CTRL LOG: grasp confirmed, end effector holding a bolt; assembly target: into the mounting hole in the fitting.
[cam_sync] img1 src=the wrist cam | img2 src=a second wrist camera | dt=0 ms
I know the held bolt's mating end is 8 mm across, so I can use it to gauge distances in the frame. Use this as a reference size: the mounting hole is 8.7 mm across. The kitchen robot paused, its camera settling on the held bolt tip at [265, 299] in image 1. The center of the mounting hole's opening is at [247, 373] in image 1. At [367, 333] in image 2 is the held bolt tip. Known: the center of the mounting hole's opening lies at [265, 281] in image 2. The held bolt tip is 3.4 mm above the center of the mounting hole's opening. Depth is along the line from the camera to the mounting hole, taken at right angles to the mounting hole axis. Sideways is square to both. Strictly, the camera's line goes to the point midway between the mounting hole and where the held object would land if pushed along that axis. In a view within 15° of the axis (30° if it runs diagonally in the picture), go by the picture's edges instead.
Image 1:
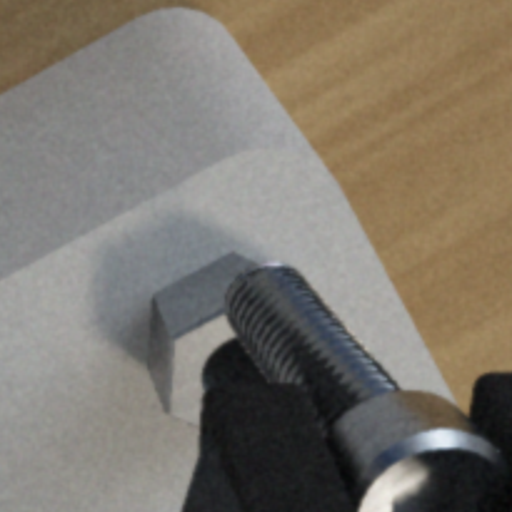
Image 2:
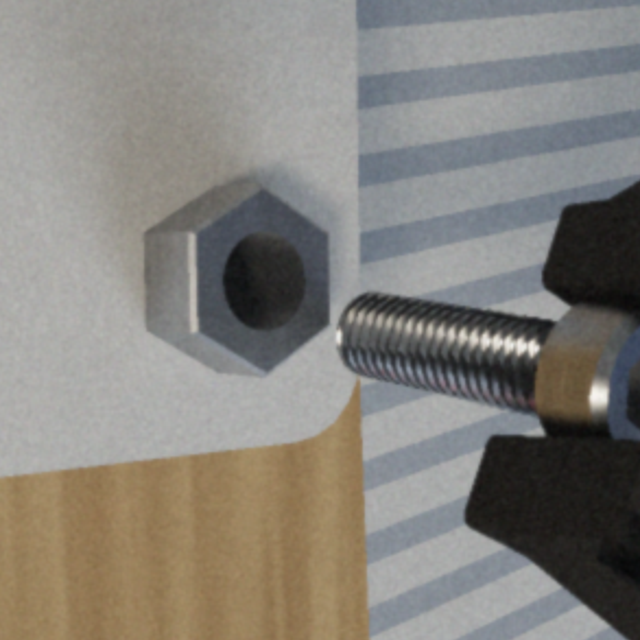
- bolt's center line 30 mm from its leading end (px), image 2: [626, 385]
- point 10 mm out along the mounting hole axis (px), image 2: [335, 282]
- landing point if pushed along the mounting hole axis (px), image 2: [344, 332]
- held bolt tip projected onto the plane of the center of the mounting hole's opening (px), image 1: [254, 280]
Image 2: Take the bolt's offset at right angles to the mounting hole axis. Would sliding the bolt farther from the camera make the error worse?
Yes
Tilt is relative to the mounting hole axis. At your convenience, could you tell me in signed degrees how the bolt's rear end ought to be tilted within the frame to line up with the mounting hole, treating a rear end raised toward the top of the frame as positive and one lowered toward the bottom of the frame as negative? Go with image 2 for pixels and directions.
+5°
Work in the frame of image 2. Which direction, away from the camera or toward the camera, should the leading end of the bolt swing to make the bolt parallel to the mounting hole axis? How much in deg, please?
away, 2°
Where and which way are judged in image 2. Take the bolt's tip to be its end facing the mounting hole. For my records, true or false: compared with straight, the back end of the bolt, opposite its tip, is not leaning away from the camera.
False
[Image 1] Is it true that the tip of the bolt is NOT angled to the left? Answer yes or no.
no
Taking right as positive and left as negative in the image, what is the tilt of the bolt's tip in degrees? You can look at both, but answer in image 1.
-5°
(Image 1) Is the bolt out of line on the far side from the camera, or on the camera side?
On the camera side, 8.9 mm.
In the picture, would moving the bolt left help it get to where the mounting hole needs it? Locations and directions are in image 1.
Yes
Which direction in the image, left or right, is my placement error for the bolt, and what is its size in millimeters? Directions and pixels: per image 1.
Right, 4.4 mm
